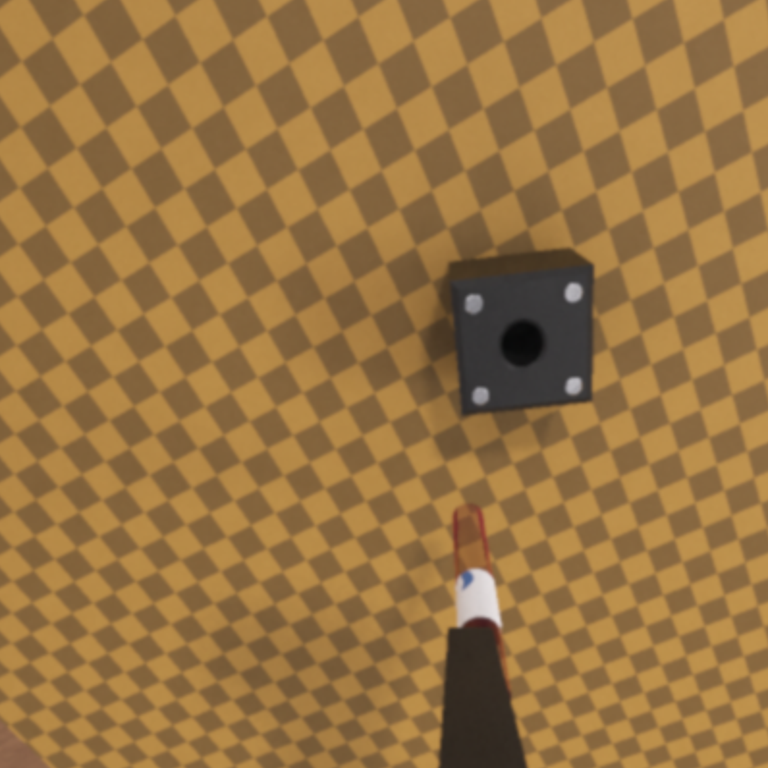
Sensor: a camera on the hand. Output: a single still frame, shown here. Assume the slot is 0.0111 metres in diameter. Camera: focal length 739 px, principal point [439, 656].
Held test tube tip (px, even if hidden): [467, 517]
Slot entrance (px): [522, 345]
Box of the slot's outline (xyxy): [501, 322, 543, 367]
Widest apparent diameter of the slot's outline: 46 px
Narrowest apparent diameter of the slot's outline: 42 px
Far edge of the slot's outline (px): [526, 367]
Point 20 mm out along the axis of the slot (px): [530, 363]
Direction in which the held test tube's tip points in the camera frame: [0.00, -0.51, 0.86]
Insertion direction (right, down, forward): [0.00, -0.56, 0.83]

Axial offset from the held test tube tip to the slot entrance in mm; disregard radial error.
Can't tell exactly from nearly end-on: about 4 to 26 mm. A look from the side would settle it.
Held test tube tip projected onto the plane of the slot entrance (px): [466, 500]
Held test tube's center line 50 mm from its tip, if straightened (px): [474, 607]

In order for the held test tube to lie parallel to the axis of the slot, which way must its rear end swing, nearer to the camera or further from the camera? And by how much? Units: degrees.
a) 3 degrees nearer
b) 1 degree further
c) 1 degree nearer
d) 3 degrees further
d

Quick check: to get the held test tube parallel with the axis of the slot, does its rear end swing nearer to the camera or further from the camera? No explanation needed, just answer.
Further

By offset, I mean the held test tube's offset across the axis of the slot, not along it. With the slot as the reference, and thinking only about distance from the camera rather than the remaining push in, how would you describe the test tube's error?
Further from the camera than the target

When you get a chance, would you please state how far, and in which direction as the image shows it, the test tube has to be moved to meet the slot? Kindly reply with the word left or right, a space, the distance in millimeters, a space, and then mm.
right 23 mm

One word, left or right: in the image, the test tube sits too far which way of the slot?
left
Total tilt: 3 degrees
